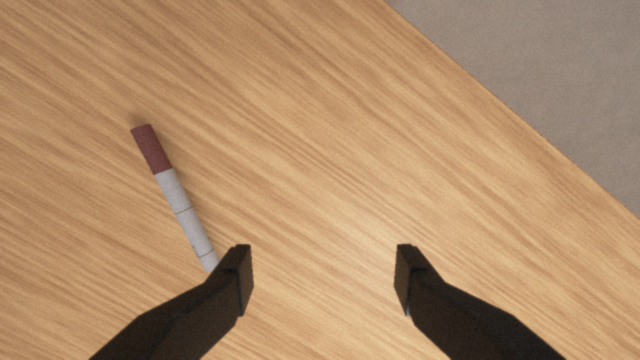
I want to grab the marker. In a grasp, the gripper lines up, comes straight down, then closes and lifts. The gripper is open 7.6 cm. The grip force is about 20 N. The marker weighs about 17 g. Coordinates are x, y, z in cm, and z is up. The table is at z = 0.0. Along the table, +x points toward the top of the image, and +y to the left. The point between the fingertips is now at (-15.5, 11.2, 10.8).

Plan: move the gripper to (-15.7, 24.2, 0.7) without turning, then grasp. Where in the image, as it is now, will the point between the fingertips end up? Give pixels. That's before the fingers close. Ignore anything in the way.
(179, 203)

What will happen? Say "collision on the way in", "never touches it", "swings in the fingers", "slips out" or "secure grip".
secure grip
